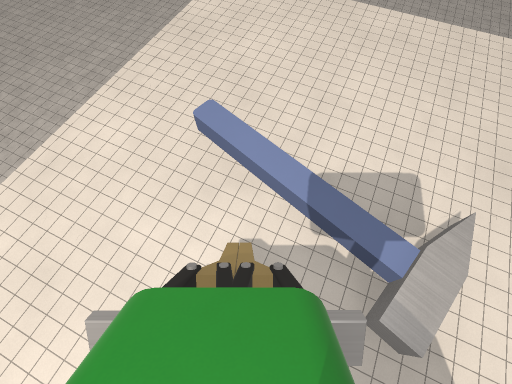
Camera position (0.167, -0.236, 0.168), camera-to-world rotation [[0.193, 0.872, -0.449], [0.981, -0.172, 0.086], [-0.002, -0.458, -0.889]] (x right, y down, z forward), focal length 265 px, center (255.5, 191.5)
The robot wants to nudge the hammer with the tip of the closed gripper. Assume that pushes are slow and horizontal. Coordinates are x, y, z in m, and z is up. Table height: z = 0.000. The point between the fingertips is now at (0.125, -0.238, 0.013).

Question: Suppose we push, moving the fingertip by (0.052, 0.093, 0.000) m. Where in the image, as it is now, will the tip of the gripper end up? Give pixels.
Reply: (428, 312)

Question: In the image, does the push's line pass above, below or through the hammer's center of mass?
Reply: Below it

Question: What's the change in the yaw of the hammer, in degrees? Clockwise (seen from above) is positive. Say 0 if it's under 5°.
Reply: -44

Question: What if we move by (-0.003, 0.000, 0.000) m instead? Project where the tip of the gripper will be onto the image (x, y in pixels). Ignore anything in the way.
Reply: (238, 245)
